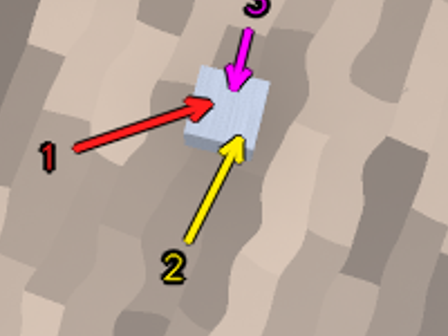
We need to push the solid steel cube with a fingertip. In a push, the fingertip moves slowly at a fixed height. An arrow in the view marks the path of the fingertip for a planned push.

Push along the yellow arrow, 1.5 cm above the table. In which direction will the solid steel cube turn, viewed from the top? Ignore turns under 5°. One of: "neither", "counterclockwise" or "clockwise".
counterclockwise
